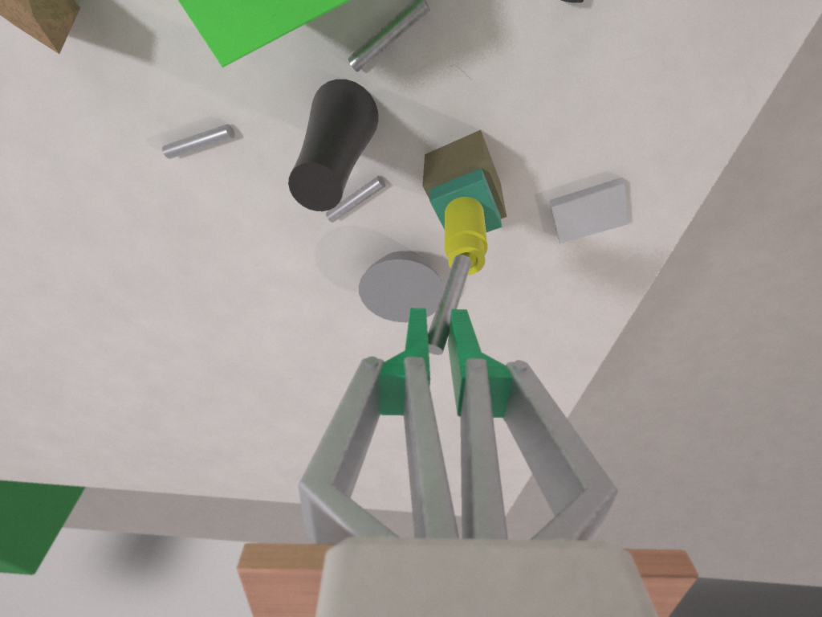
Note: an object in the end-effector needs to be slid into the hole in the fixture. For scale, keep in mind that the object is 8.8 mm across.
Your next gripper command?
Tilt the object's rear end 16.8° to the right and 11.0° toward the viewer, pivoting on its tip. Shift the object 2 mm to the right and 9 mm away from the viewer. Then slide it straight in.
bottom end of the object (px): (462, 260)
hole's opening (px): (466, 261)
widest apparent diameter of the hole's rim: 22 px
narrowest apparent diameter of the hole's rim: 17 px
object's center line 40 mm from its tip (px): (439, 330)
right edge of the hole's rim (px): (477, 260)
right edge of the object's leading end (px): (471, 262)
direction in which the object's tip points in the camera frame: [0.31, -0.81, 0.49]
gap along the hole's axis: 10 mm
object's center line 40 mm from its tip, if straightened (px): (465, 321)
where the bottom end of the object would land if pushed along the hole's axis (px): (462, 248)
